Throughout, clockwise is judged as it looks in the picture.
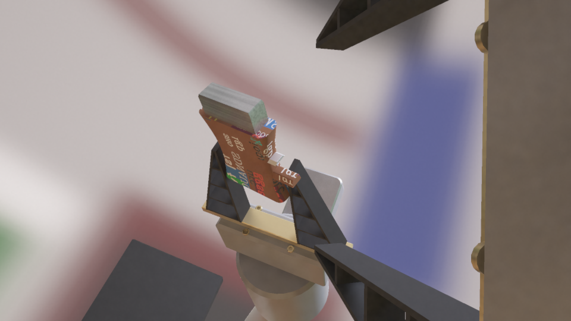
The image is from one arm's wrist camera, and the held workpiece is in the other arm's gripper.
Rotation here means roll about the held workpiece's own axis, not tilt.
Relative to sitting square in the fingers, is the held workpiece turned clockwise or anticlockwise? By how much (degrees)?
Clockwise, 10°
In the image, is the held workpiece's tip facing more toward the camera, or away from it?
Toward
